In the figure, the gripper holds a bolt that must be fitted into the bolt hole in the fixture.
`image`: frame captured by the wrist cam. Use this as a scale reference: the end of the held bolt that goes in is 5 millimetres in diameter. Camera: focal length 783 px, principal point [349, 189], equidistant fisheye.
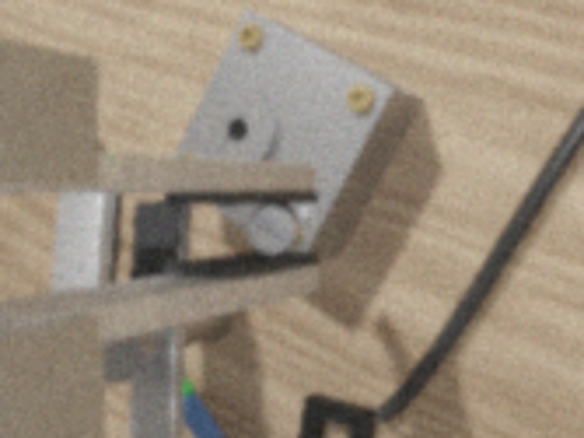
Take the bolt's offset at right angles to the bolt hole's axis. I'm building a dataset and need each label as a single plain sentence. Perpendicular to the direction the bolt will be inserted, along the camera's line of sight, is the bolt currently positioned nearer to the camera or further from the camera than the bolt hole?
It is positioned nearer to the camera.
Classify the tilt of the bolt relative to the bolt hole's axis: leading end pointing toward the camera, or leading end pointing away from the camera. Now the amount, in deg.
16° away
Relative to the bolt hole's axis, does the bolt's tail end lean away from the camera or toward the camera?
Toward
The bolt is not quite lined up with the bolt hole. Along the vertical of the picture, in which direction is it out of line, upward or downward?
Downward
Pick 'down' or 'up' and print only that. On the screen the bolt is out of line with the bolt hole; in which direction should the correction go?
up
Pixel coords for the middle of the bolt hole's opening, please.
[237, 129]
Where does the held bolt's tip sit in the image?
[303, 216]
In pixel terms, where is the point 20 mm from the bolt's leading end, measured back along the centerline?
[284, 224]
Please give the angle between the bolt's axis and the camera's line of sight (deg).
11
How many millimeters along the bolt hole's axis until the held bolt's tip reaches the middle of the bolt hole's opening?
7 mm
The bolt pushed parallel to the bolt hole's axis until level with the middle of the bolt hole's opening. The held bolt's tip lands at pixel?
[316, 215]
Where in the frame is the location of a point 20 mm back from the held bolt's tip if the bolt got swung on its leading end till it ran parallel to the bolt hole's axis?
[258, 219]
